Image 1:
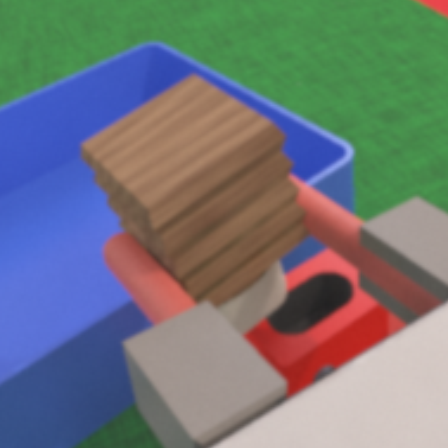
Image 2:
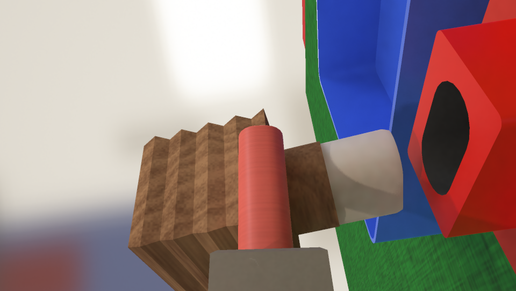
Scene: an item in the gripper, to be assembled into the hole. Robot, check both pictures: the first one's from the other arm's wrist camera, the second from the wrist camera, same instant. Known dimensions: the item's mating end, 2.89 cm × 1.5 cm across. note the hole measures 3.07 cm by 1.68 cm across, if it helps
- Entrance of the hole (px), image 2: (442, 141)
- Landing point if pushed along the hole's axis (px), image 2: (417, 168)
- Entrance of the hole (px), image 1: (310, 301)
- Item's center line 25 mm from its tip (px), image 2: (305, 191)
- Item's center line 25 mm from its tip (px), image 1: (224, 254)
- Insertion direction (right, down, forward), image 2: [0.99, -0.15, -0.04]

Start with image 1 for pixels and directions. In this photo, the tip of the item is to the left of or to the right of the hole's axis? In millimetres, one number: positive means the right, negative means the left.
-19.7

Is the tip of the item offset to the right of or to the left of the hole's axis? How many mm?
19.7 mm left

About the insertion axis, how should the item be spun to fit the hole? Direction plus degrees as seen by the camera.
CW 1.7°
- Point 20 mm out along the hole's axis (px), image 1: (305, 256)
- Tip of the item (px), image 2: (394, 171)

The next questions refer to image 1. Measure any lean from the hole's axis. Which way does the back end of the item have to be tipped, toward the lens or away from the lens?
Away from the lens

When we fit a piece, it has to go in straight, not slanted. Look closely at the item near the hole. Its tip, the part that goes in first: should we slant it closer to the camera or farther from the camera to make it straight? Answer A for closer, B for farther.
A

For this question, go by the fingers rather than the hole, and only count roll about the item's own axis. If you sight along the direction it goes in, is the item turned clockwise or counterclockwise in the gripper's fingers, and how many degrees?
Counterclockwise, 1.9 degrees

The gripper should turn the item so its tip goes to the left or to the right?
So the tip goes to the left.
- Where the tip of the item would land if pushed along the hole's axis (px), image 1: (248, 320)
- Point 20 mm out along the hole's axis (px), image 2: (354, 154)
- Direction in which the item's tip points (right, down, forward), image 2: [0.96, -0.23, -0.14]
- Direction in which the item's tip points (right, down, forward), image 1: [0.23, 0.70, 0.68]

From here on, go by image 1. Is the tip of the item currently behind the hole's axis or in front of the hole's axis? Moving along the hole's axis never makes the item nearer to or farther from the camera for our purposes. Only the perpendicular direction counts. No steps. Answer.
In front

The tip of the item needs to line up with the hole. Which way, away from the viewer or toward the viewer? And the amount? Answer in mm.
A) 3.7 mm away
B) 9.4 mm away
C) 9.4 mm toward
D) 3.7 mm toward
A
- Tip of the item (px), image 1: (246, 307)

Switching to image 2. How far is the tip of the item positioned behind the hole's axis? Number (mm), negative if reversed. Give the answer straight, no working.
19.2
